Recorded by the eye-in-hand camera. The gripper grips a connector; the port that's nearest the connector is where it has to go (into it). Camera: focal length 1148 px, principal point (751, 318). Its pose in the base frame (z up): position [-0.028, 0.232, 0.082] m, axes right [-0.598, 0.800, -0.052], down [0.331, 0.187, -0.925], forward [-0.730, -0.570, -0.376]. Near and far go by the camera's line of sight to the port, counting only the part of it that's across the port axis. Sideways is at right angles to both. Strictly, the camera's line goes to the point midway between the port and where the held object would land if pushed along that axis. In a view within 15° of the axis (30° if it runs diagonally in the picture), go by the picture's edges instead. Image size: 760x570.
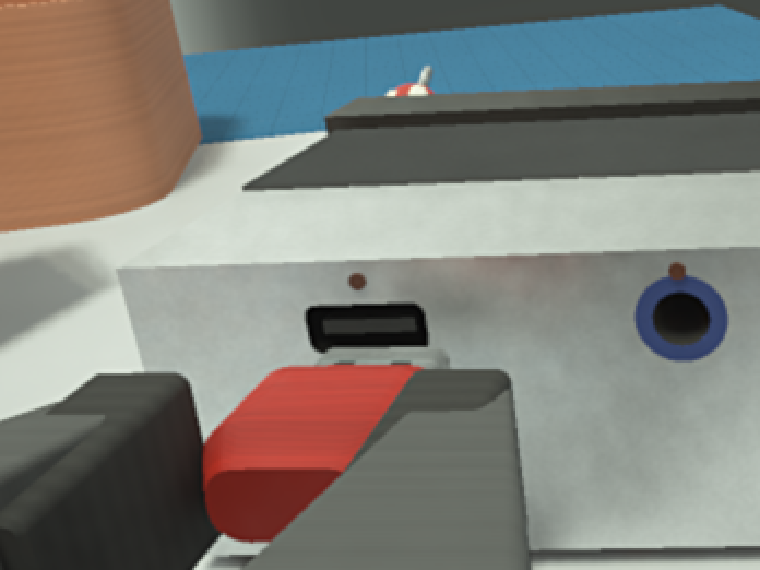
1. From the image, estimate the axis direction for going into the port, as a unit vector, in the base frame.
[-0.83, -0.56, 0.00]
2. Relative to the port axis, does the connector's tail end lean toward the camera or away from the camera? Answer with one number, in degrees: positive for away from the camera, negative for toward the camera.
-1
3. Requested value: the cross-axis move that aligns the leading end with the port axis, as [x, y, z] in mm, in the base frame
[3.1, -4.6, 1.3]
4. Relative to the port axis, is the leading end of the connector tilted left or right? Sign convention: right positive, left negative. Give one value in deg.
-1
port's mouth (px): (367, 328)
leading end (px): (389, 369)
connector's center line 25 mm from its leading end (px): (300, 487)
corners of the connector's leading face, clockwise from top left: (323, 347), (448, 346), (454, 391), (331, 393)
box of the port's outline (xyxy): [301, 301, 431, 354]
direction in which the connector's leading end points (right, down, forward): [0.02, -0.38, 0.93]
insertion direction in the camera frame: [0.05, -0.38, 0.92]
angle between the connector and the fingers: 0°
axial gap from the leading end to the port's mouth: 9.0 mm
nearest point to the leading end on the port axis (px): (337, 360)
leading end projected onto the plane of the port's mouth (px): (415, 337)
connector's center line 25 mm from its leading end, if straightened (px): (294, 487)
